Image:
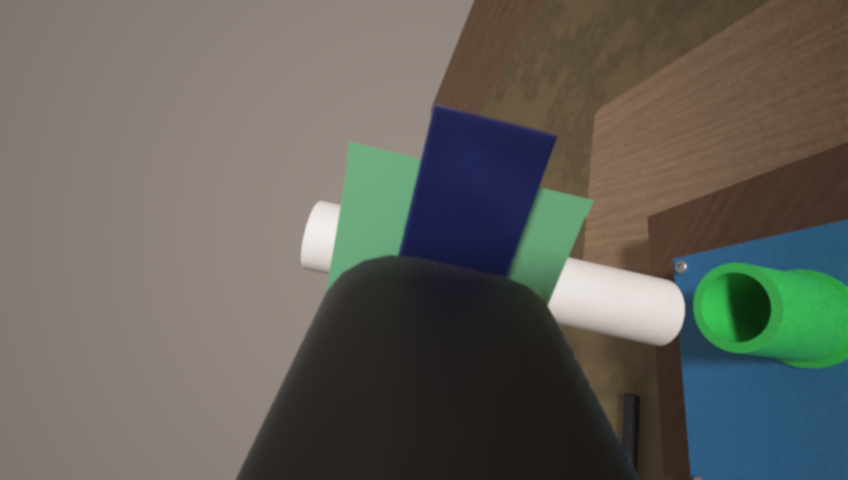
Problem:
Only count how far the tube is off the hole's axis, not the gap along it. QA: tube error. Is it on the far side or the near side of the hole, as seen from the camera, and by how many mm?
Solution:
Far side, 9.9 mm

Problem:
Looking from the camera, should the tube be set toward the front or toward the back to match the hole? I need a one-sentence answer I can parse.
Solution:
It should be set toward the front.

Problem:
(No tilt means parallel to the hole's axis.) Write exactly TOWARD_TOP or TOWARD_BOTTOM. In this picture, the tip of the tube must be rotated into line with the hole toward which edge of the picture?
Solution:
TOWARD_TOP

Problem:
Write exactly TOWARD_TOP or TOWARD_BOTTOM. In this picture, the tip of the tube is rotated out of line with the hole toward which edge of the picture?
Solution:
TOWARD_BOTTOM

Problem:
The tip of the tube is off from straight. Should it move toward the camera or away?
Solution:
away

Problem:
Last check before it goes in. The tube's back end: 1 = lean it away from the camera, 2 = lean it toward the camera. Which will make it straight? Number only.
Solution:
2

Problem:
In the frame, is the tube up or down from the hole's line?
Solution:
It's down from the line in the frame.
